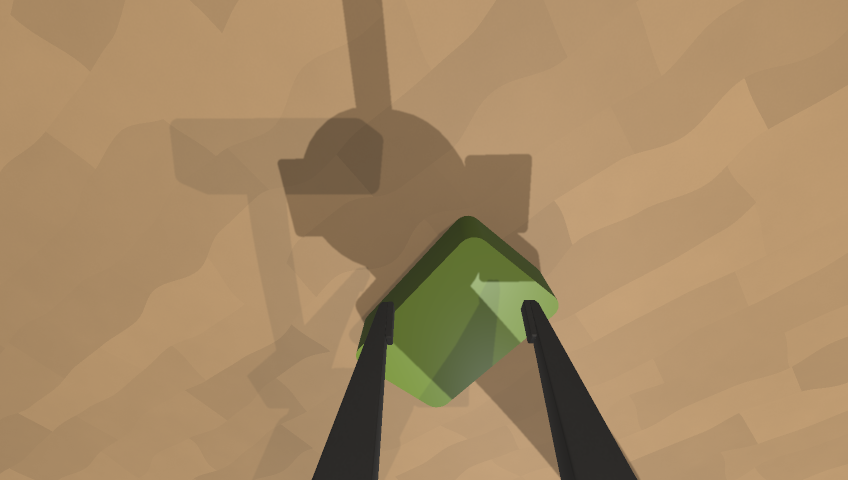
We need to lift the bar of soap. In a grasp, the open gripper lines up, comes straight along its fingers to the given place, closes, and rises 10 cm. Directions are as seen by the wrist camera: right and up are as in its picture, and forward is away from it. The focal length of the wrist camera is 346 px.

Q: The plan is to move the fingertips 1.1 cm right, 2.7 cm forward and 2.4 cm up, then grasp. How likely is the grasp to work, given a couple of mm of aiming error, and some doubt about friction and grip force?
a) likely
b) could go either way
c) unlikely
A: c

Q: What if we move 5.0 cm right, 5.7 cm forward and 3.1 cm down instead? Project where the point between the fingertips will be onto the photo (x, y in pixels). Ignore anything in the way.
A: [539, 342]
